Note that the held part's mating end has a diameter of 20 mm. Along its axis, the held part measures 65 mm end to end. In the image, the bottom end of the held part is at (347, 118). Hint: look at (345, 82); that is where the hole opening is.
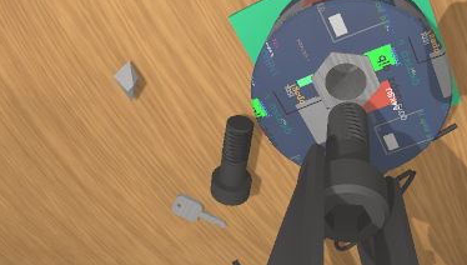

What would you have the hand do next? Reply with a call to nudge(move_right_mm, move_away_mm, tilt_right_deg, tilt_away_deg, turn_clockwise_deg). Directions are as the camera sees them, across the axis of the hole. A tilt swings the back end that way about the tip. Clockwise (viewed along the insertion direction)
nudge(-0.8, -11.6, 1, -2, 0)
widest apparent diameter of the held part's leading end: 37 px
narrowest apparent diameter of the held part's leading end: 31 px
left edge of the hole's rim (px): (324, 82)
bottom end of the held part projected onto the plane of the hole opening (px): (347, 102)
